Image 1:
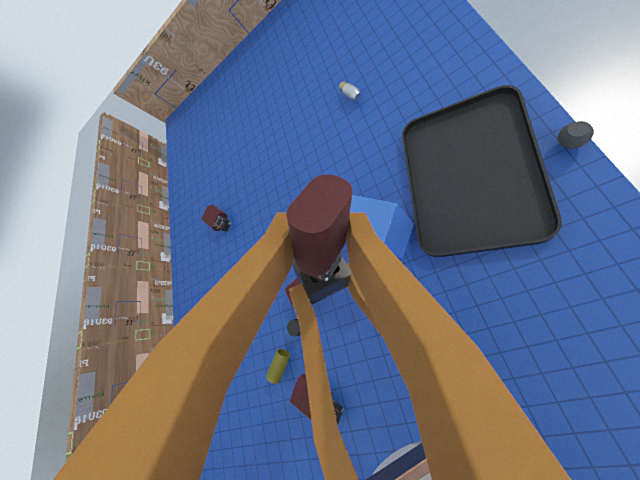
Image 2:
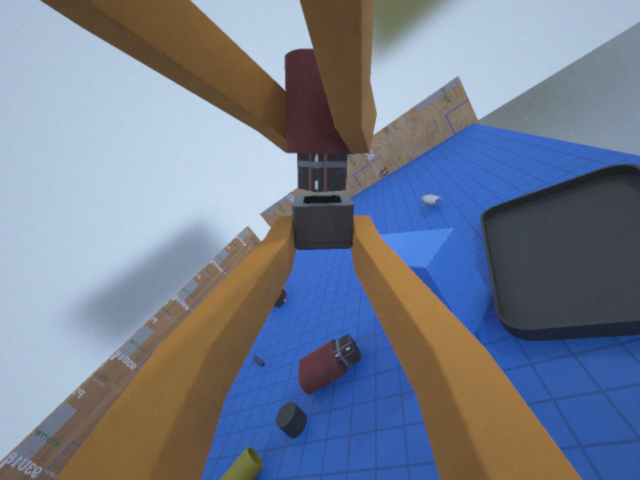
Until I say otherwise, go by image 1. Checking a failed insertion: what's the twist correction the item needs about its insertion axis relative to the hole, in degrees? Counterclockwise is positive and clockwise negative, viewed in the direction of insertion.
-32.4°
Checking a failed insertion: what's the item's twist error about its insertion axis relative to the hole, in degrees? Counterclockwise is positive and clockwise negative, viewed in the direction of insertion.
32.4°
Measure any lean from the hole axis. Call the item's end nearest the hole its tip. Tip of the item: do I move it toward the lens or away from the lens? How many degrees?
Away from the lens, 3.8°
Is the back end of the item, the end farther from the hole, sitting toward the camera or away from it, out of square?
Away from it
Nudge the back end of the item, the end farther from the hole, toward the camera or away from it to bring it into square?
Toward the camera
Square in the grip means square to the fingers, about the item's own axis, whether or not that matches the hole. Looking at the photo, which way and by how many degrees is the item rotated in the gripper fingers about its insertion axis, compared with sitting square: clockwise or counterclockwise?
clockwise, 29.6°
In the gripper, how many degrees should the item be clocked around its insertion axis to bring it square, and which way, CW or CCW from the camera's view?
29.6° CCW
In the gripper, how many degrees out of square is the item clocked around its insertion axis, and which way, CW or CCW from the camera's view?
29.6° CW
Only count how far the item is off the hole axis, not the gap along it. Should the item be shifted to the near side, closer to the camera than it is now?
No
